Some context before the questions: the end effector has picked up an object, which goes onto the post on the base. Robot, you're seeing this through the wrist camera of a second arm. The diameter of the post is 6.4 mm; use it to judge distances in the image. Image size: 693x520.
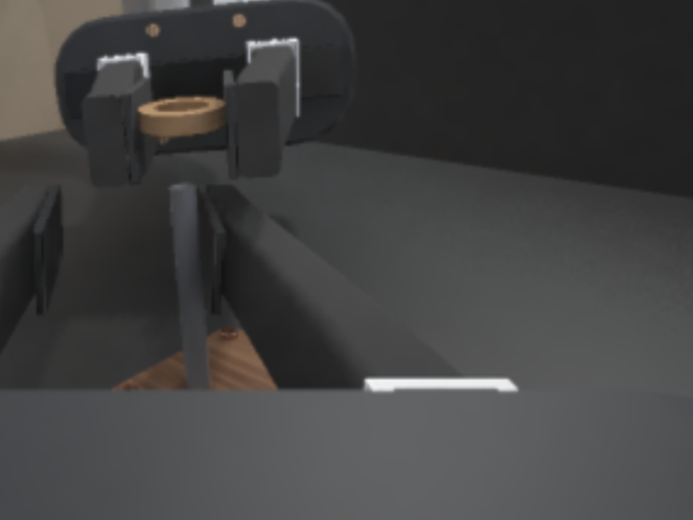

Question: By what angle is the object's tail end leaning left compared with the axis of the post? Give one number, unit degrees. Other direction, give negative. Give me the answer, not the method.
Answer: -0.9

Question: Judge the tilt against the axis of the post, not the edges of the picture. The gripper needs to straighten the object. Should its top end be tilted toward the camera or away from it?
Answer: away

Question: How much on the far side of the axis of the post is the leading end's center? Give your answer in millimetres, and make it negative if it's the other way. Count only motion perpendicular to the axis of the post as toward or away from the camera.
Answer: 2.5

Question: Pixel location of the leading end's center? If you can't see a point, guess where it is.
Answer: (182, 126)

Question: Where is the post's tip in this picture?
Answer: (182, 187)

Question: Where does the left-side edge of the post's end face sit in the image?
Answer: (168, 188)

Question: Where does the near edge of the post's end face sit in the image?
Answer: (182, 190)

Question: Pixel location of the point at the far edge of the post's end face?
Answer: (181, 183)

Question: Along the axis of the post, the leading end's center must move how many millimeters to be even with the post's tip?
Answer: 14.0 mm
